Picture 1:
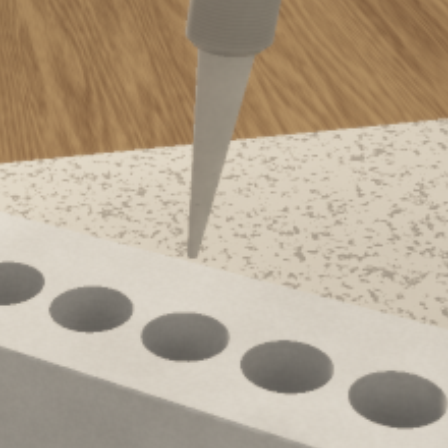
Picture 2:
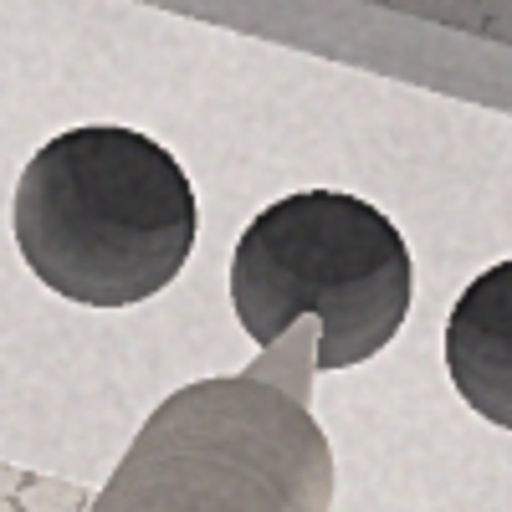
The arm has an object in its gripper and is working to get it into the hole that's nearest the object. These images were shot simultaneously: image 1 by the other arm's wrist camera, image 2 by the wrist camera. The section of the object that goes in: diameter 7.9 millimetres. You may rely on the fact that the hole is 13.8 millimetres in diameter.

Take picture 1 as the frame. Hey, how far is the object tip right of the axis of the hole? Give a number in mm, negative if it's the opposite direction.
0

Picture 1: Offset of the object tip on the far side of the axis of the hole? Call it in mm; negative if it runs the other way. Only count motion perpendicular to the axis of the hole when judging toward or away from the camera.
0

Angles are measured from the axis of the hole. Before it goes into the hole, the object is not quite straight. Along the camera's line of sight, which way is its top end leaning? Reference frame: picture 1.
Away from the camera
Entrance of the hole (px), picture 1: [185, 336]
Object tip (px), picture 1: [192, 256]
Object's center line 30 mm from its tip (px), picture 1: [224, 64]
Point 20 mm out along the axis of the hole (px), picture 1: [190, 225]
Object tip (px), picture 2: [308, 323]
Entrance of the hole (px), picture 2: [321, 281]
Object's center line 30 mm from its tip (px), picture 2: [243, 454]
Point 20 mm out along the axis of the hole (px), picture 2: [313, 339]
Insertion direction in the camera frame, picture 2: [0.01, -0.26, 0.96]
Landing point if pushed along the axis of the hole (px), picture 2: [315, 281]
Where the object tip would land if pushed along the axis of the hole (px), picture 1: [188, 336]

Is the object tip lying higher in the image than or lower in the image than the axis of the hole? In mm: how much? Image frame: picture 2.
0 mm

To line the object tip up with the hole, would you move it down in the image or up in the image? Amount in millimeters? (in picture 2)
0 mm
